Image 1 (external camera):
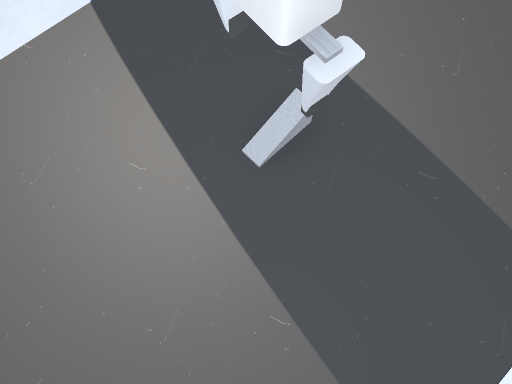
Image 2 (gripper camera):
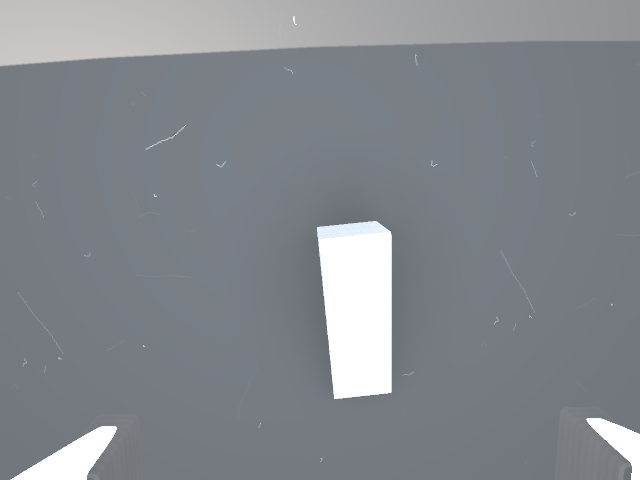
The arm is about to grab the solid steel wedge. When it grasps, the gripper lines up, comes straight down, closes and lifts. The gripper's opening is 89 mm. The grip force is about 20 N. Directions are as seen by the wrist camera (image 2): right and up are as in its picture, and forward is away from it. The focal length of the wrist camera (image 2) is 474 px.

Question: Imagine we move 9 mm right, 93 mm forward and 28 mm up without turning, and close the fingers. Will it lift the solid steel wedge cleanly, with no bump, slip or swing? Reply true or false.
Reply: true

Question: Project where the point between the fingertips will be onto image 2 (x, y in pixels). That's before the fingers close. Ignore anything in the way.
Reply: [357, 283]

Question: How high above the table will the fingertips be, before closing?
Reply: 4 mm

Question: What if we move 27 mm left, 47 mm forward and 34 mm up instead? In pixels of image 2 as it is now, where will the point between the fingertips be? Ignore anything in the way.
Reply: [256, 275]
